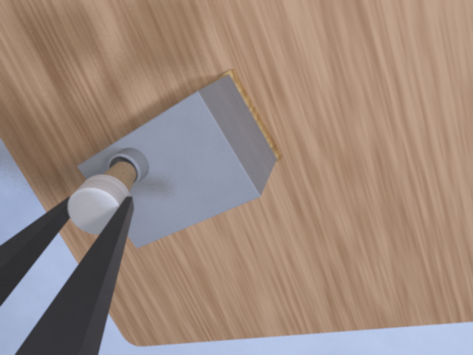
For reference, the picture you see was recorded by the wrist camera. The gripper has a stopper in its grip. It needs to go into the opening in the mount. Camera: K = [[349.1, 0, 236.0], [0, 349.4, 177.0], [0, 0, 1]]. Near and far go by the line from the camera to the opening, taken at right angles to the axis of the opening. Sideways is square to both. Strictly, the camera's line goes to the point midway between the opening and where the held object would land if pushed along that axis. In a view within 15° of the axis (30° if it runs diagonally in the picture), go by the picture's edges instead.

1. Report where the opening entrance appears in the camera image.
[123, 171]
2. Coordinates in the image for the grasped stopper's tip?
[123, 173]
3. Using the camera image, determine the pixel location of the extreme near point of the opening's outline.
[133, 163]
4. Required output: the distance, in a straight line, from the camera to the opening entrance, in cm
19.2 cm
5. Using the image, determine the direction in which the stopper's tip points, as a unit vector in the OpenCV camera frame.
[0.00, -0.40, 0.92]
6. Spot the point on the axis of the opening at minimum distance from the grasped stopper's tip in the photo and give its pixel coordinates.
[118, 174]
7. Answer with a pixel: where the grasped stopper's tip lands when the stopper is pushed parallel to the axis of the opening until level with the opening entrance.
[128, 169]
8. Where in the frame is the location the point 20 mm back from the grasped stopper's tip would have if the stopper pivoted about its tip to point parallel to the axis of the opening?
[100, 190]
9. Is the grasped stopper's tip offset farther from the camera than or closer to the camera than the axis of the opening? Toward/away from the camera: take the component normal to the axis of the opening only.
Closer
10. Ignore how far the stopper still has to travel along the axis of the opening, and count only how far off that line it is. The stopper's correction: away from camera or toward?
Away from the camera.
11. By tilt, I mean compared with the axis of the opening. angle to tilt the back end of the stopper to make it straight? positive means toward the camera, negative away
-12.7°
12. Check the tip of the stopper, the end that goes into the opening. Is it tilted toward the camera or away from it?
Away from it
